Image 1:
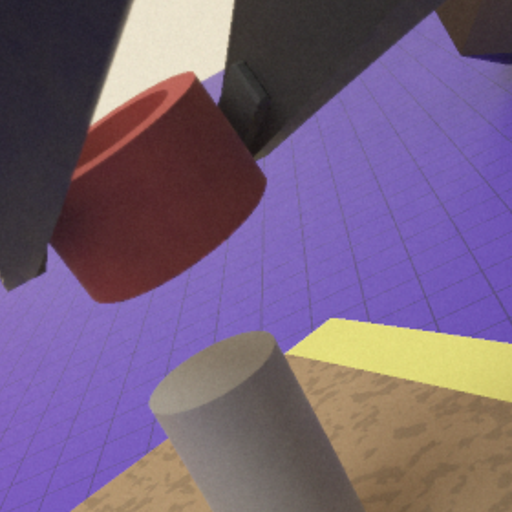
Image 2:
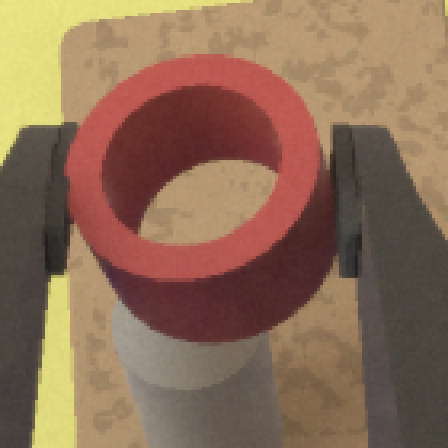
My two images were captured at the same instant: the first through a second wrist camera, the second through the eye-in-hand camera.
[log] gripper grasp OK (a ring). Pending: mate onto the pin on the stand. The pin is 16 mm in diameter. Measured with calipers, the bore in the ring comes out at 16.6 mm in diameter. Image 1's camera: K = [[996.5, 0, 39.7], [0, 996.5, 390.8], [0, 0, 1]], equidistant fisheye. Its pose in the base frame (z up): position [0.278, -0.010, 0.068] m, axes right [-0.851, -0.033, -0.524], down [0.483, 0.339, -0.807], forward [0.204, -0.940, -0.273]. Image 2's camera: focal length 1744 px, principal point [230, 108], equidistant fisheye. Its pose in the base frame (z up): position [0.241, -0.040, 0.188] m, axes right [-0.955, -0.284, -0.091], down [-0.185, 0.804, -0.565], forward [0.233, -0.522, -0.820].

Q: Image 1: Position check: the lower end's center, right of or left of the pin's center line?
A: right
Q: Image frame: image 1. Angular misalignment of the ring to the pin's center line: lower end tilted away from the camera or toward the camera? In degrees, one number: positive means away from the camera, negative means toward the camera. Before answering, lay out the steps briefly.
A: If it were straight, the ring would be seen about 78° from end-on
It's seen about 74° from end-on
Its top leans 78 - 74 = 4° toward the camera, so its lower end points away from the camera
=> 4
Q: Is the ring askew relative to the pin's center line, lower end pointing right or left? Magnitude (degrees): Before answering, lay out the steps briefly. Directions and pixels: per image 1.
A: Lower end at [178, 236]
10 mm back along its center line: [125, 164]
If it were straight, that would be at [132, 158]
The difference has a component of 8.7 px left
At about 9.29 px/mm, that's 8.7 / 9.29 = 0.9 mm
Its top leans asin(0.9 / 10) = 5° that way, so its lower end points right
=> 5° right
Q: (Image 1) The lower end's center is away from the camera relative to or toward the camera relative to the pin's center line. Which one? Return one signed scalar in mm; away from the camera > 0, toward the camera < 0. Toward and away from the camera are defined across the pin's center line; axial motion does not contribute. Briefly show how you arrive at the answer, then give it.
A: Image 1: lower end at [178, 236], pin at [211, 371]
Image 2: lower end at [221, 234], pin at [187, 320]
Let g be the gap along the axis, d the offset away from image 1's camera, and s the offset to the right in image 1
s ≈ 4.3 mm
In image 1 it looks 14.5 mm out along the axis: 0.94 g + 0.34 d - 0.01 s = 14.5
In image 2 it looks 7.3 mm out along the axis: 0.47 g + 0.78 d - 0.41 s = 7.3
Solving: g = 14.4 mm, d = 2.9 mm
=> 2.9
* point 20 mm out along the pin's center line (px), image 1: [120, 217]
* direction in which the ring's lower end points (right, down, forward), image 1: [0.60, 0.73, 0.32]
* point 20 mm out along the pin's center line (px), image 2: [164, 221]
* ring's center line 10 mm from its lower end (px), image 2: [199, 184]
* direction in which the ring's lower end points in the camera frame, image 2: [0.20, 0.52, 0.83]
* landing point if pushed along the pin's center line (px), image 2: [234, 304]
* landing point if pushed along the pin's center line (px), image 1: [240, 344]
